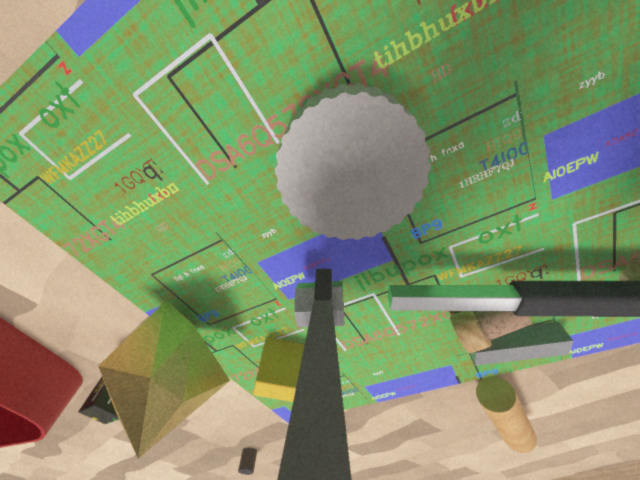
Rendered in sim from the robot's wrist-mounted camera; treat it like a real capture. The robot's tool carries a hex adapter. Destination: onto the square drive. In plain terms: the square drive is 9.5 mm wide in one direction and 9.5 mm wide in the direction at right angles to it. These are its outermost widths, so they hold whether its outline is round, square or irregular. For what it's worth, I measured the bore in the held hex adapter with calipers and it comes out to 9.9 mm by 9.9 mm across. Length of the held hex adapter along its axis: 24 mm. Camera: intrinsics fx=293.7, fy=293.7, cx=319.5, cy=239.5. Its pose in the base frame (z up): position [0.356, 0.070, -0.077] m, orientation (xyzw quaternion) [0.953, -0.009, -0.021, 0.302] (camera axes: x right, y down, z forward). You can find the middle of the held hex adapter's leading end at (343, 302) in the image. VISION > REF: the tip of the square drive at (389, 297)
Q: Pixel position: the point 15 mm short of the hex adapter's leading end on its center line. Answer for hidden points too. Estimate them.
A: (314, 303)

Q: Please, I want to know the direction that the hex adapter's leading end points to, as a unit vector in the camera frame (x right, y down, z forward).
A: [1.00, -0.06, -0.08]

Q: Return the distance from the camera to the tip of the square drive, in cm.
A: 15.8 cm

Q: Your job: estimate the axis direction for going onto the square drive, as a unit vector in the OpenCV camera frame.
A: [1.00, 0.00, -0.04]

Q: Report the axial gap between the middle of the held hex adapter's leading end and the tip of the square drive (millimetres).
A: 24

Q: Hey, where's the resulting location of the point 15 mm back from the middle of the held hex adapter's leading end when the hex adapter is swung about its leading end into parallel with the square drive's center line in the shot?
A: (314, 302)

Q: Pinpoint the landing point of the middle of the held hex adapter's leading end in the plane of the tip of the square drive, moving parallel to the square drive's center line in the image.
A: (389, 302)

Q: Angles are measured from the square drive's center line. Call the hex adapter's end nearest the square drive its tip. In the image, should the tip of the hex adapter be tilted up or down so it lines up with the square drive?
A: down

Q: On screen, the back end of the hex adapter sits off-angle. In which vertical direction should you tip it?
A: Up

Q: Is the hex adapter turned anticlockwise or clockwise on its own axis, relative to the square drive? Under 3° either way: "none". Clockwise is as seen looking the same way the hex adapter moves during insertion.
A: none

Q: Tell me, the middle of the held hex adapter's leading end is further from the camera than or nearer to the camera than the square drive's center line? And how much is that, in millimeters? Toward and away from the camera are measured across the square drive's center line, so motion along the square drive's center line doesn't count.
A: Can't tell exactly from this view: somewhere between 9 mm nearer and 3 mm further. I'd look again from closer, or from another side.

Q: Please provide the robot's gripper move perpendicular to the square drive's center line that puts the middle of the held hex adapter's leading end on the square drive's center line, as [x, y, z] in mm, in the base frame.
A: [0.0, 2.5, -1.2]

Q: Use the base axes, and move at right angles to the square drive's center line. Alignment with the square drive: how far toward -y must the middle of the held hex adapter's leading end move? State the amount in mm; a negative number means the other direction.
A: -3

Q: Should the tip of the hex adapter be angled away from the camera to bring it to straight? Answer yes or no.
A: yes

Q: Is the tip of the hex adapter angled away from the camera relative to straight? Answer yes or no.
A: no

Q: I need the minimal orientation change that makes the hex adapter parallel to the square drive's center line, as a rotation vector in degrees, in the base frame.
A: [0, 0, -4]
